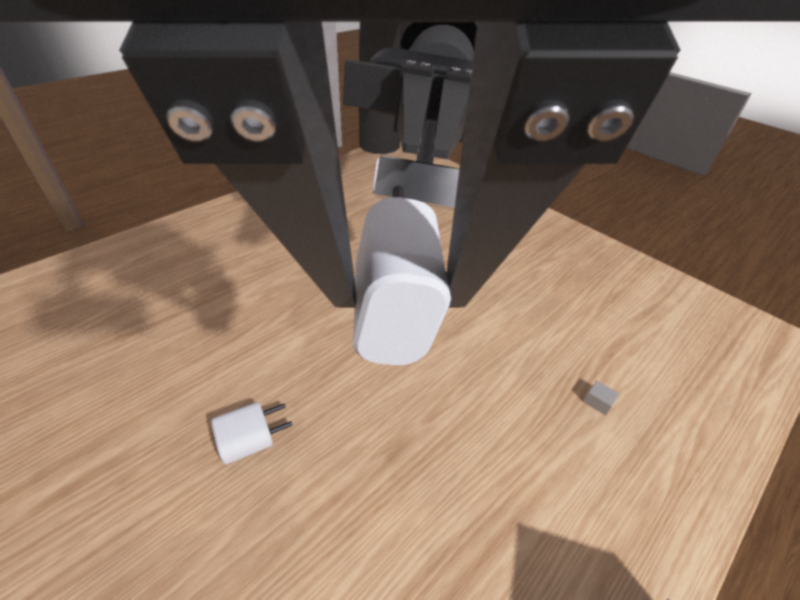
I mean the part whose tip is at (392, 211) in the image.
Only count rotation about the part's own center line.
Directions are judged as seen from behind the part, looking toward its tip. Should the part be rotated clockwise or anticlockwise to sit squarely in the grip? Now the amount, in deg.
Anticlockwise, 13°

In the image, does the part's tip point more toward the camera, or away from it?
Away

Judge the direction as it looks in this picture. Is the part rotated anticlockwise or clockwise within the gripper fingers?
Clockwise

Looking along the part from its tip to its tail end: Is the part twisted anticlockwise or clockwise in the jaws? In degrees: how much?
Anticlockwise, 13°
